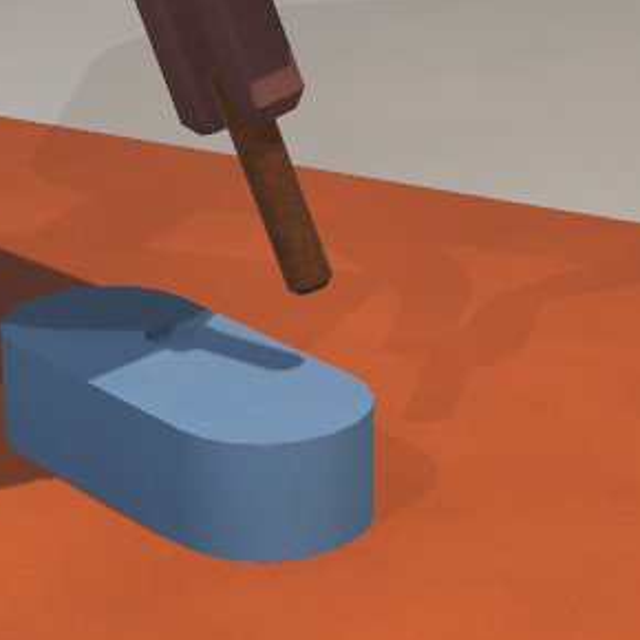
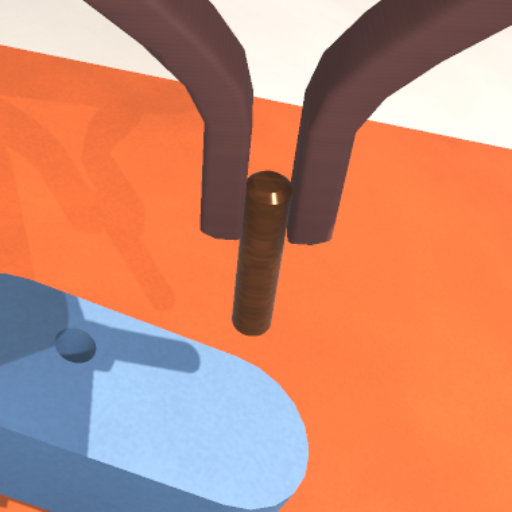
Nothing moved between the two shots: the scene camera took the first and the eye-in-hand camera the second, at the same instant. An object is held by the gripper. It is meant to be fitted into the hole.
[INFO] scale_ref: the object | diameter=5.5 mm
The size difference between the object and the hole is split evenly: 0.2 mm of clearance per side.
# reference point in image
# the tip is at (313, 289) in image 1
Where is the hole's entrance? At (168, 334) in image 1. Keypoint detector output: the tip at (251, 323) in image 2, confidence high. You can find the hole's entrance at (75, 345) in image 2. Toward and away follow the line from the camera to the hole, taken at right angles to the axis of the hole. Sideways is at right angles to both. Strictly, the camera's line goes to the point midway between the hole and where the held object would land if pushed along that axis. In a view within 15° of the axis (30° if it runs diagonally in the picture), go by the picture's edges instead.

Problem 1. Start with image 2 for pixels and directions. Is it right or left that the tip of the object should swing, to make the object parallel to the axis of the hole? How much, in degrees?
16.3° left

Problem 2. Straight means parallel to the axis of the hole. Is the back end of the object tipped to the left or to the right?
left

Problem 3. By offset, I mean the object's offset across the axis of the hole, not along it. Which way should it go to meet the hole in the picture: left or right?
Left

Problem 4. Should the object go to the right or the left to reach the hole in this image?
The left

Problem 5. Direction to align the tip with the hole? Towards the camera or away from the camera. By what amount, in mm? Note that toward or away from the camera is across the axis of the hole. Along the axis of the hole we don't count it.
10 mm towards

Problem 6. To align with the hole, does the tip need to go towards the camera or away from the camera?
towards

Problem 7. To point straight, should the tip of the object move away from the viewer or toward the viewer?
toward

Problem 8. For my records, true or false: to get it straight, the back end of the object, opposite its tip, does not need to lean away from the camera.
False
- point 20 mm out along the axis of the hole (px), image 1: (164, 177)
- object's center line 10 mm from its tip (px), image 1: (283, 208)
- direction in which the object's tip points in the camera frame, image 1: [0.33, 0.93, 0.16]
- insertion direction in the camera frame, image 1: [-0.01, 0.95, 0.30]
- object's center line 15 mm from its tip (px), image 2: (260, 254)
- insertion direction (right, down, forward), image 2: [-0.36, 0.75, 0.56]
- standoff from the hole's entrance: 11 mm
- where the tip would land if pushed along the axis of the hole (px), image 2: (221, 369)
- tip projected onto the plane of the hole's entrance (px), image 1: (314, 375)
